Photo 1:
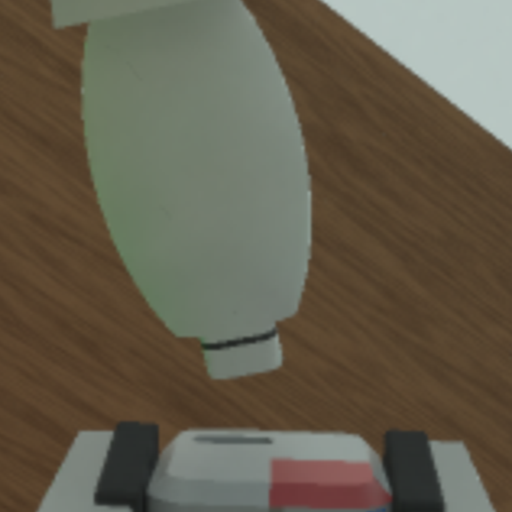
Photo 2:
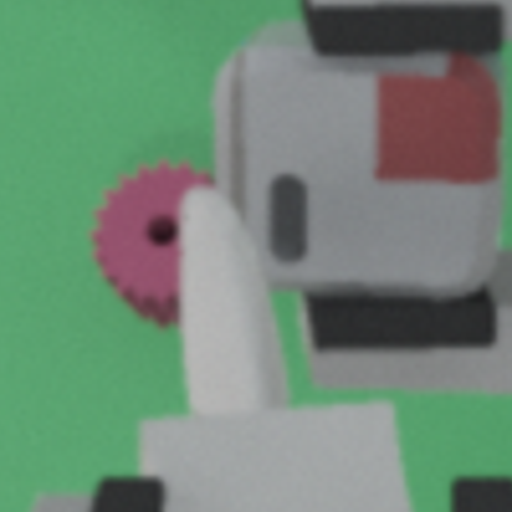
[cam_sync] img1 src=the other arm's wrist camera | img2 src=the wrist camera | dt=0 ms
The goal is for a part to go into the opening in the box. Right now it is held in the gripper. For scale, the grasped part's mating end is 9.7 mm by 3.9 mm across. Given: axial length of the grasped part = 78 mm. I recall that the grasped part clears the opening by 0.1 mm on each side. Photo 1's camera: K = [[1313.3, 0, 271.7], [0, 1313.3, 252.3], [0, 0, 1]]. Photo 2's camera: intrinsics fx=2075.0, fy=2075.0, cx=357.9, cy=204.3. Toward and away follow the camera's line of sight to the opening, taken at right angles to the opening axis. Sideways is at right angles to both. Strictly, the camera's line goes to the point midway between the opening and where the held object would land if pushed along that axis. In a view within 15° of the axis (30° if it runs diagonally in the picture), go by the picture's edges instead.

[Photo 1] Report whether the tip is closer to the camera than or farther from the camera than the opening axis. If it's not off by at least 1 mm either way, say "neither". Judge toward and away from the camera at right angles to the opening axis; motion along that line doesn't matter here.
farther
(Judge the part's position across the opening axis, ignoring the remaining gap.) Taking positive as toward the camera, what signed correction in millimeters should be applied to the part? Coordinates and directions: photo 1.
+7.9 mm
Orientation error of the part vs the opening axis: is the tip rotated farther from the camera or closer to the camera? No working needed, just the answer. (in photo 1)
farther
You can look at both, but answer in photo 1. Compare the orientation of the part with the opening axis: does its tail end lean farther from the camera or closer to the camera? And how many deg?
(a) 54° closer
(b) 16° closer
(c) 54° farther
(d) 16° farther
b
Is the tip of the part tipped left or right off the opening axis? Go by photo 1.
right
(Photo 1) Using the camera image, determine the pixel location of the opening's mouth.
(233, 439)
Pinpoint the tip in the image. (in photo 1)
(246, 368)
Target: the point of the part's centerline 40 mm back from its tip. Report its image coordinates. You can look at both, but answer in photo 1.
(175, 65)
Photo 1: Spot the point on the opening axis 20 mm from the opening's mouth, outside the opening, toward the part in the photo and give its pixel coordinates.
(238, 276)
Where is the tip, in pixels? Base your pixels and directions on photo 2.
(201, 226)
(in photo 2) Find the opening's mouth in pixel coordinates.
(288, 219)
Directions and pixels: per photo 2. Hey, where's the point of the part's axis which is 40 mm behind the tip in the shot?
(252, 456)
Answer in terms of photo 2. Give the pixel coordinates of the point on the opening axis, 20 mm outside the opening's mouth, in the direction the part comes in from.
(258, 277)
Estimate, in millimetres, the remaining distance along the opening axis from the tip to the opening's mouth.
7.5 mm
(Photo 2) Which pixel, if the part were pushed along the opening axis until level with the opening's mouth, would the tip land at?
(214, 206)
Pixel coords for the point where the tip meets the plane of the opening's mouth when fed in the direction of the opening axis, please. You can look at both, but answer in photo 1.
(244, 426)
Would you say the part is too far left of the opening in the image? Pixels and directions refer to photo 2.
Yes
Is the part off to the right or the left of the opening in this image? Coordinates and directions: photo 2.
The left
